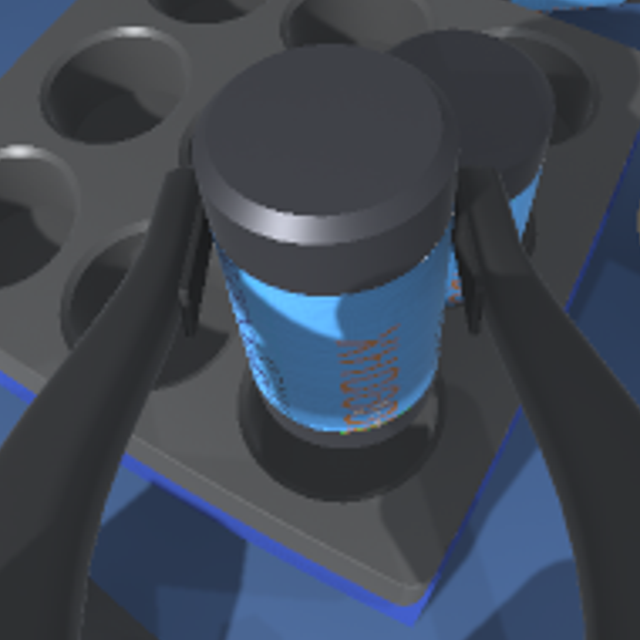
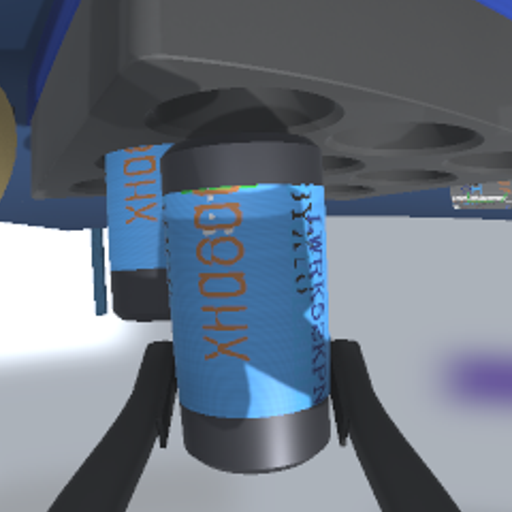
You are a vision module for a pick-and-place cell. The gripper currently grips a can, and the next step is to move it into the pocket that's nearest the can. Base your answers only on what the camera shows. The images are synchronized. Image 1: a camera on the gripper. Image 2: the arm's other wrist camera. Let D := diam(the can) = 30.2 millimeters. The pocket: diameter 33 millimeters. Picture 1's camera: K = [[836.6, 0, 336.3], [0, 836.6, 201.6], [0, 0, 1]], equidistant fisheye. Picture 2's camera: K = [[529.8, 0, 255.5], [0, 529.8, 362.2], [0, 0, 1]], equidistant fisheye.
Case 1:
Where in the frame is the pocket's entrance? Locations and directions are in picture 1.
(341, 400)
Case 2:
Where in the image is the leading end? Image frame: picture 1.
(346, 369)
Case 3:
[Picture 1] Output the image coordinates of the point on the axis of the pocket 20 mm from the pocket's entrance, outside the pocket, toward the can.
(337, 354)
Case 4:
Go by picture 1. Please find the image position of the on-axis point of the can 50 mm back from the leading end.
(328, 180)
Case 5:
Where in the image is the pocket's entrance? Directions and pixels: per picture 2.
(244, 118)
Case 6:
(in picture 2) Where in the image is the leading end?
(240, 144)
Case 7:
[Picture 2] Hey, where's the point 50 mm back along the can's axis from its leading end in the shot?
(254, 399)
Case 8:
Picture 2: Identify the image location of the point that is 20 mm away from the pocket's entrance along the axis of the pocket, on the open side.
(248, 225)
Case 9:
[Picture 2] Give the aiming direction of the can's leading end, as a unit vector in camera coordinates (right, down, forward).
[-0.05, -0.96, -0.26]
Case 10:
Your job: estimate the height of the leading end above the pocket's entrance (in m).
0.0040 m
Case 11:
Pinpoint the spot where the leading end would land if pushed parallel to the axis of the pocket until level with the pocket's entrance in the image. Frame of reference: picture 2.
(239, 124)
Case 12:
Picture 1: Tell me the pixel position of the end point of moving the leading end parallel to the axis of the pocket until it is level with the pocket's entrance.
(347, 378)
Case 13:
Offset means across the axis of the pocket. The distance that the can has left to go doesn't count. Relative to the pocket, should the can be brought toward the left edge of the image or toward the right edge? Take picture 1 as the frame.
It should be brought toward the left edge.
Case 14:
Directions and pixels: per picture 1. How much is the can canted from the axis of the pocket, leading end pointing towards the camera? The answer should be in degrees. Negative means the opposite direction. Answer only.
+4.3
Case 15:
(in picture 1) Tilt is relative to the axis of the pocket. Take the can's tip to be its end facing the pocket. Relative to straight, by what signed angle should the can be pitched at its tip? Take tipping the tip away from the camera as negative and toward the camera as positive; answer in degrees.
-4.3°
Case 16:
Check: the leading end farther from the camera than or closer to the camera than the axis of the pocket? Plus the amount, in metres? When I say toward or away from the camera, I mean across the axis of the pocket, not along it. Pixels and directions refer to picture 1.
Farther, 0.0041 m
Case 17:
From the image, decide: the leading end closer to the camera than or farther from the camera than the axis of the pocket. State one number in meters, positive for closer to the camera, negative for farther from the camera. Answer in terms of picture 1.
-0.0041
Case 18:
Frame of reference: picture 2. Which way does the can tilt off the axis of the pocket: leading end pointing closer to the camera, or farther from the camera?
Closer
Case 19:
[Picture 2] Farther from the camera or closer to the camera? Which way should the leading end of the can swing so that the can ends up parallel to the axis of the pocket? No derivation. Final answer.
Farther
